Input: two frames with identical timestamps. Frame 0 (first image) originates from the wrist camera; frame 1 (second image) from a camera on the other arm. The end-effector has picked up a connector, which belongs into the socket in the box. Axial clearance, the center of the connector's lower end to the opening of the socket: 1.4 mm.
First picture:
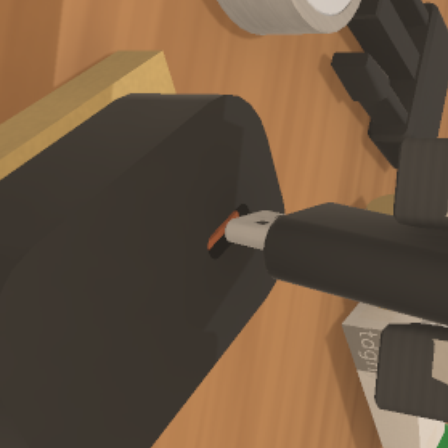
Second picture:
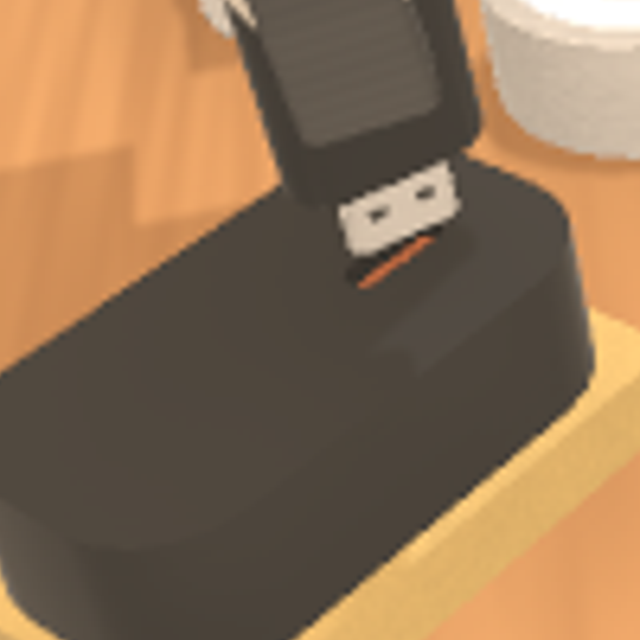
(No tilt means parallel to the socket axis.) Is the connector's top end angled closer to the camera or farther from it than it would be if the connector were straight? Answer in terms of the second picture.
It's angled closer to the camera.
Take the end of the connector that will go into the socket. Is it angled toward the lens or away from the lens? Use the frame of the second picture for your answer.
Away from the lens
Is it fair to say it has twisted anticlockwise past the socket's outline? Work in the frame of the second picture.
No
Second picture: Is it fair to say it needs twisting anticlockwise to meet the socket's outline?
Yes
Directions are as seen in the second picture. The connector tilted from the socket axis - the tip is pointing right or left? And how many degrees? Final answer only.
right, 2 deg
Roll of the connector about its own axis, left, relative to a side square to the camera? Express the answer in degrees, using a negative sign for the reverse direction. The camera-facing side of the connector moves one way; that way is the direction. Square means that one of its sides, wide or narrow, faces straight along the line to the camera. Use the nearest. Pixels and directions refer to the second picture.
-13
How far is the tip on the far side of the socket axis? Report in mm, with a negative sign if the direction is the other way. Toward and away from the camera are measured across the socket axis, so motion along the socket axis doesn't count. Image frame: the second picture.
0.8
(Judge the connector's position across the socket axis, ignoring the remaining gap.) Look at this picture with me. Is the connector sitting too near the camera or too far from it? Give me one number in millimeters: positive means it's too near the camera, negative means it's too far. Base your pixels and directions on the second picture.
-0.8 mm
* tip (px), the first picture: (246, 224)
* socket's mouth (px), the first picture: (229, 230)
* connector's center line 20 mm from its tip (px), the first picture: (410, 264)
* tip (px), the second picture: (404, 227)
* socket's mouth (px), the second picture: (393, 251)
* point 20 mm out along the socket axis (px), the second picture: (338, 20)
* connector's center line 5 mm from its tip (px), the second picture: (390, 177)
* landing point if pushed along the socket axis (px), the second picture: (407, 241)
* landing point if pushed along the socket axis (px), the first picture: (235, 223)
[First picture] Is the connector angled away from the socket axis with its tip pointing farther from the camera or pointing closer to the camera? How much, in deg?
farther, 2 deg
